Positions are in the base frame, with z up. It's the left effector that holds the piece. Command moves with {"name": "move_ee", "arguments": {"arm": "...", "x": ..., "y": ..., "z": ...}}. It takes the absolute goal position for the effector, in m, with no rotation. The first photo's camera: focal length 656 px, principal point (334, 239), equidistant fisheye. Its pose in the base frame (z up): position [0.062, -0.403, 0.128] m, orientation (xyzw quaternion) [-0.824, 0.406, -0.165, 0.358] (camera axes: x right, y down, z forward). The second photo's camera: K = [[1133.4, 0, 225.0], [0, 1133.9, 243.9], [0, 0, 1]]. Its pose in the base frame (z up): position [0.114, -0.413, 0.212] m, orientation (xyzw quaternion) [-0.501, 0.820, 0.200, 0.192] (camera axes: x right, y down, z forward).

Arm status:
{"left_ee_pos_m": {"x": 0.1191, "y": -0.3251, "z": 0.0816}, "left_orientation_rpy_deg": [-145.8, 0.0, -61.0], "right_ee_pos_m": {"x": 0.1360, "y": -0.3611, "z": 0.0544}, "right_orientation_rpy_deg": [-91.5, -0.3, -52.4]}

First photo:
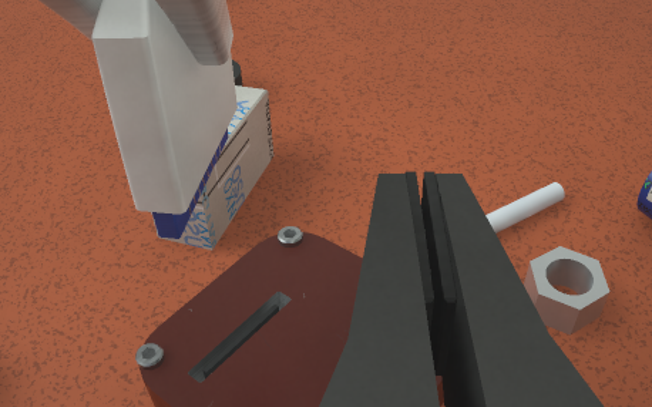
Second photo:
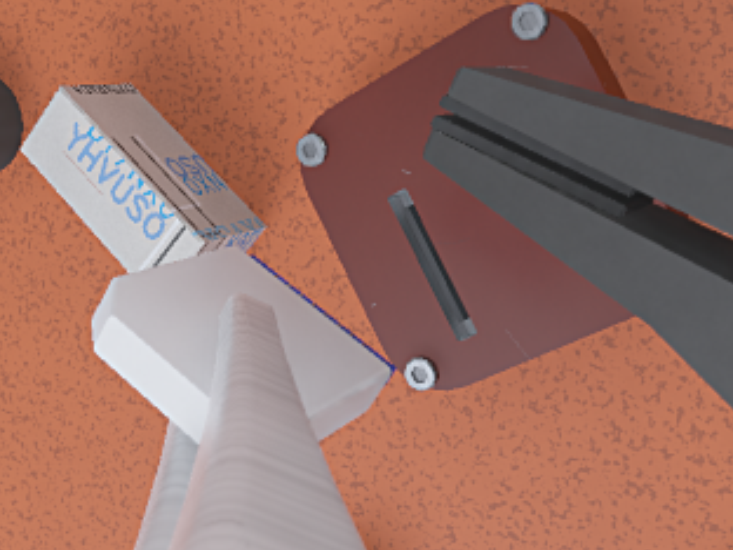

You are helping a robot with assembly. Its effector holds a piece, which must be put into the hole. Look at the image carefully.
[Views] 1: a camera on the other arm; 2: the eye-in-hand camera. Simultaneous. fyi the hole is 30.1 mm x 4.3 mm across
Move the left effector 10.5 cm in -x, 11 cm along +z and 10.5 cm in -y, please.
{"name": "move_ee", "arguments": {"arm": "left", "x": 0.0141, "y": -0.4301, "z": 0.1916}}
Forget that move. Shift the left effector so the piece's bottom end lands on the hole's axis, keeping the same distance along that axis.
{"name": "move_ee", "arguments": {"arm": "left", "x": 0.1197, "y": -0.3289, "z": 0.0816}}
